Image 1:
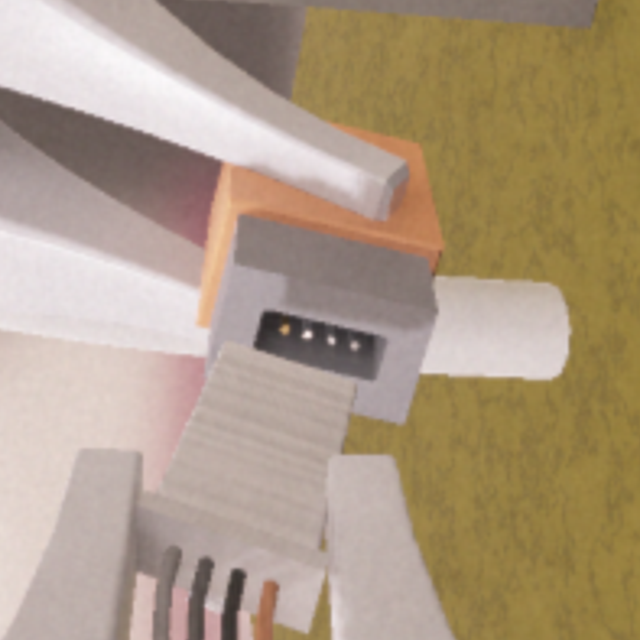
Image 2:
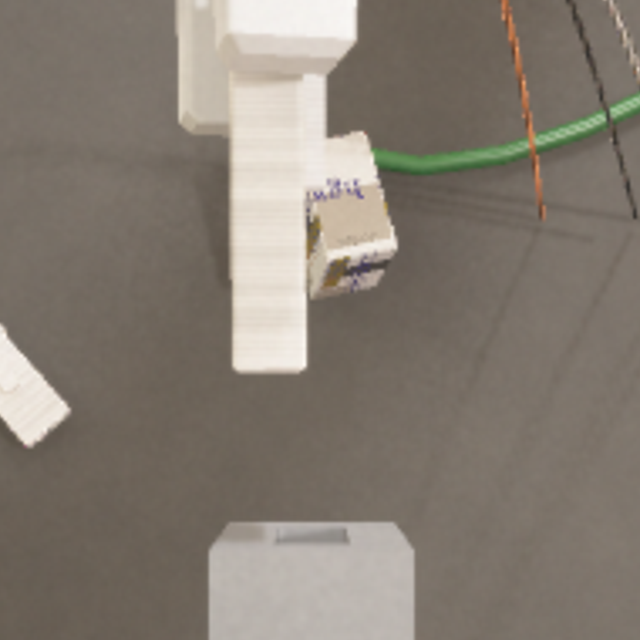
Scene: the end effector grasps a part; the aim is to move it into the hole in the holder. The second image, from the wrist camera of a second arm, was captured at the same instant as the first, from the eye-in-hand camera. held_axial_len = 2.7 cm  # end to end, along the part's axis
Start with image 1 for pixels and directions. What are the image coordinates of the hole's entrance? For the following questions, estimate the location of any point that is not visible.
(319, 345)
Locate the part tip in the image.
(285, 382)
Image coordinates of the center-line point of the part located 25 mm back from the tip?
(227, 554)
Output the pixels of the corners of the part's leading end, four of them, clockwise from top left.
(225, 337), (359, 381), (346, 428), (213, 384)
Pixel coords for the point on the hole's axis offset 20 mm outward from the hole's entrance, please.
(323, 467)
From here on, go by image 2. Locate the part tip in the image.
(271, 358)
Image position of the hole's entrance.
(311, 535)
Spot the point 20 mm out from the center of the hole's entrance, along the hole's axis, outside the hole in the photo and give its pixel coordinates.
(311, 266)
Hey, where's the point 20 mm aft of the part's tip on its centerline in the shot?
(268, 80)
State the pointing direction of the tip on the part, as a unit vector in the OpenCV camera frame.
[0.01, 1.00, 0.04]
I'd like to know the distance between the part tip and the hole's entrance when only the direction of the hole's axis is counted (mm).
12.9 mm
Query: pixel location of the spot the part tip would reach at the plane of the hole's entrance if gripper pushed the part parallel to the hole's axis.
(270, 540)
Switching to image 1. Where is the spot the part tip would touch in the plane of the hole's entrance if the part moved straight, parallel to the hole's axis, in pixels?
(286, 311)
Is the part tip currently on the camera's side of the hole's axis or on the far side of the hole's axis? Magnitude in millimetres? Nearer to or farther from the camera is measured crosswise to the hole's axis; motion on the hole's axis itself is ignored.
camera's side, 3.9 mm
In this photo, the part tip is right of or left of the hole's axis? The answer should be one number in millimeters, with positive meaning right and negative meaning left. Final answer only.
-3.4
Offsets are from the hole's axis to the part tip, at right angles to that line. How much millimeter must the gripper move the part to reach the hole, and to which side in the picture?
3.4 mm to the right
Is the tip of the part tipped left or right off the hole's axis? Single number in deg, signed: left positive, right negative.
-9.5
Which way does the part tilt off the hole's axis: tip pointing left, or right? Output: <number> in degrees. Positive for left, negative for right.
-9.5
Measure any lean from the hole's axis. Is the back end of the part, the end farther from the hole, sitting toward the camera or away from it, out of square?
Toward the camera
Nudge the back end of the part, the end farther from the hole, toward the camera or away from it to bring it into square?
Away from it
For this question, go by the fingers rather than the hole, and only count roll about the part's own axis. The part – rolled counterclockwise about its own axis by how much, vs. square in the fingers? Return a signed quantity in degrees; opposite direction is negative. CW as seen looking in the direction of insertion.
-12.2
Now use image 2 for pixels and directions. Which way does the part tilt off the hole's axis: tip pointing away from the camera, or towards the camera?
away
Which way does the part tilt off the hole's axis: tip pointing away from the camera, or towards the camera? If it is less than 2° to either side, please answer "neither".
away
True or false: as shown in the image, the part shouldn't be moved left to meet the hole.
True
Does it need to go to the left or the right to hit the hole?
right
